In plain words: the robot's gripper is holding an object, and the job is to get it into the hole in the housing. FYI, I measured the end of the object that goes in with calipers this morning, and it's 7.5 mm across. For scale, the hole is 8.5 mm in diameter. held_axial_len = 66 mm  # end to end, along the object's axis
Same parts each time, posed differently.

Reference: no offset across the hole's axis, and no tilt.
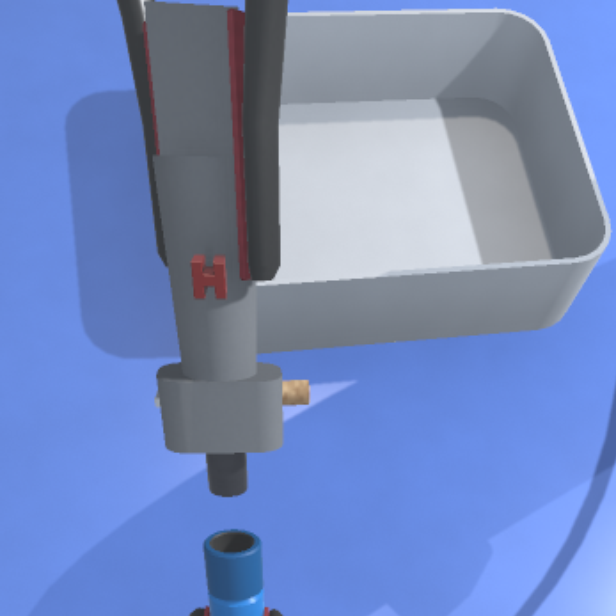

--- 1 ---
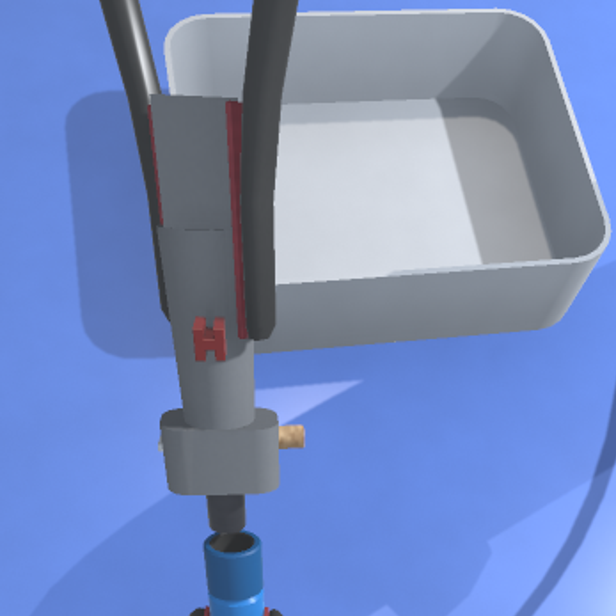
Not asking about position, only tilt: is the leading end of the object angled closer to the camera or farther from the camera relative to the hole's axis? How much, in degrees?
0°

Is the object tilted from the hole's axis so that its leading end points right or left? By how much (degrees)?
0°

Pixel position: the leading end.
(227, 525)

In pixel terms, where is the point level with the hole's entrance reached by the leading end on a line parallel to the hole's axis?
(228, 538)

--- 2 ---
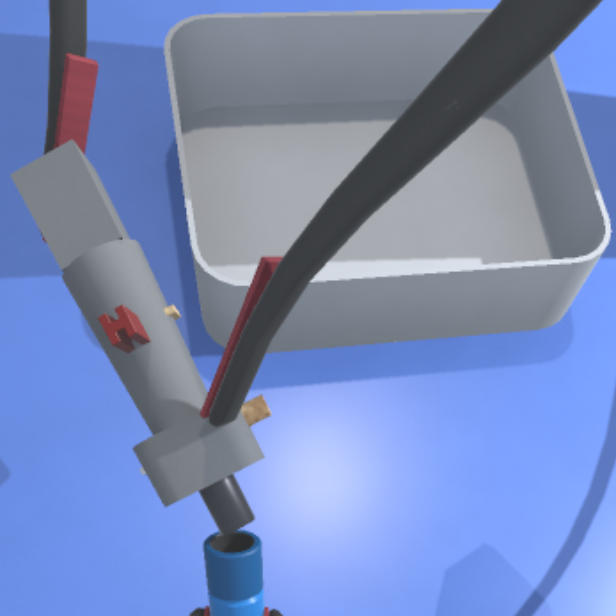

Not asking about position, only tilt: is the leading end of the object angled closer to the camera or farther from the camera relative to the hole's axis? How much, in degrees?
closer, 22°

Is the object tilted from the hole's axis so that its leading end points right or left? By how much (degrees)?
right, 24°

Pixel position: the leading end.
(238, 527)

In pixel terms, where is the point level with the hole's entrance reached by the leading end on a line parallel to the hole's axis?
(240, 546)

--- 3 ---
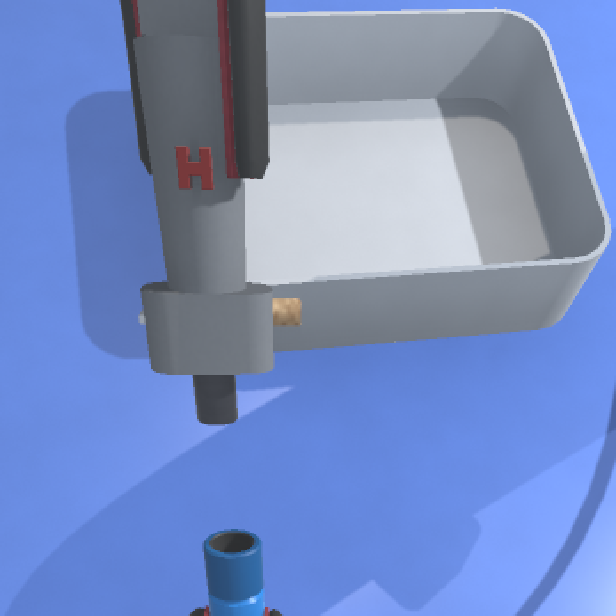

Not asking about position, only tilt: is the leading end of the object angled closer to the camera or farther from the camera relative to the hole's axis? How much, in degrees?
0°

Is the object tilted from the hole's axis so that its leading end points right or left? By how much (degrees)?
0°

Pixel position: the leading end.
(217, 419)

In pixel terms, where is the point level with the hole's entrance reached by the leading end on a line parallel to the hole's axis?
(226, 533)

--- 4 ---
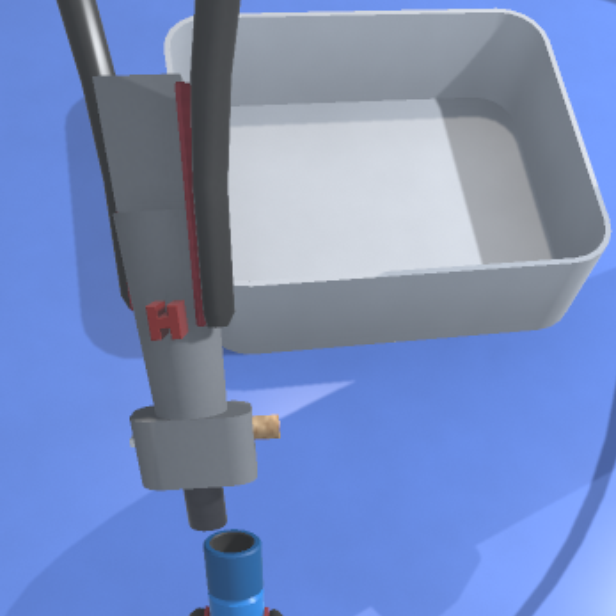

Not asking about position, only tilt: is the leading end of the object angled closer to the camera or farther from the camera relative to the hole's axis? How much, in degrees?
closer, 5°

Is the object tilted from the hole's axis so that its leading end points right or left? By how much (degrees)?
right, 3°

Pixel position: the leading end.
(208, 524)

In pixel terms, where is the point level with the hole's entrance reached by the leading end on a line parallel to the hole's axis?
(210, 545)

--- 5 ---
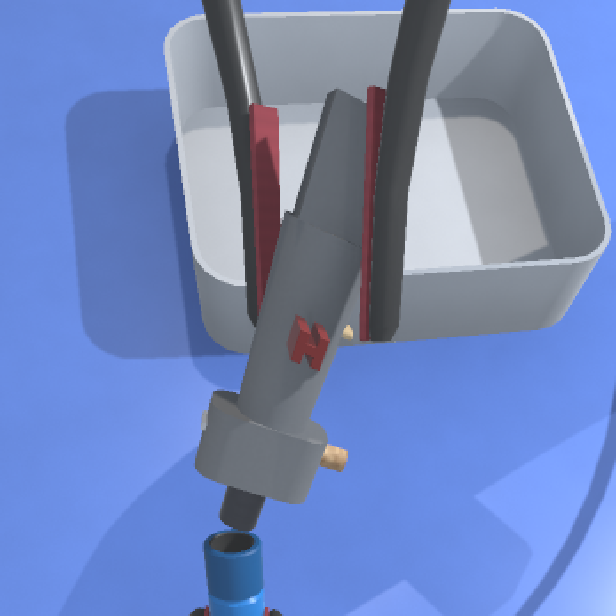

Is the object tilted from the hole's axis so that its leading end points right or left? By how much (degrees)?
left, 19°

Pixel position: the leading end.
(237, 521)

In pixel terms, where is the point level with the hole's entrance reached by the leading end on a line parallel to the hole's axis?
(238, 548)

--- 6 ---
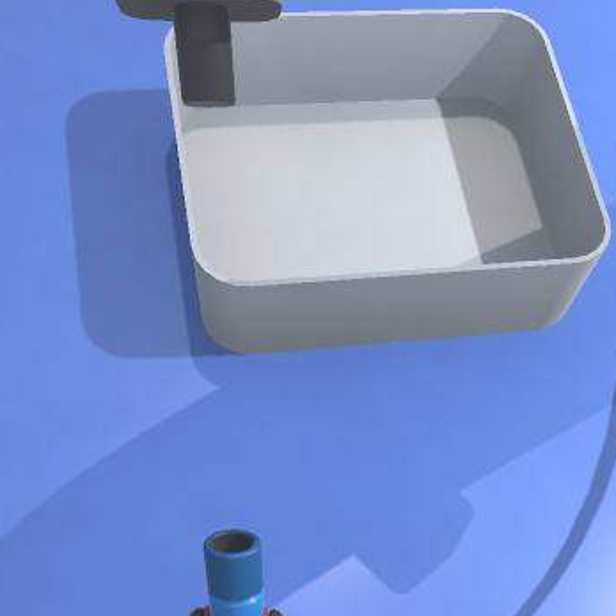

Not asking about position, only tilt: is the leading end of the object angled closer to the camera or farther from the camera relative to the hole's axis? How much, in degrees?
closer, 2°

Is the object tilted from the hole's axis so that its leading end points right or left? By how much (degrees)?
right, 2°

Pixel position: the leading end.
(209, 104)

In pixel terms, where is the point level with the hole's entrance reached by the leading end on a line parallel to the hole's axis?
(237, 538)
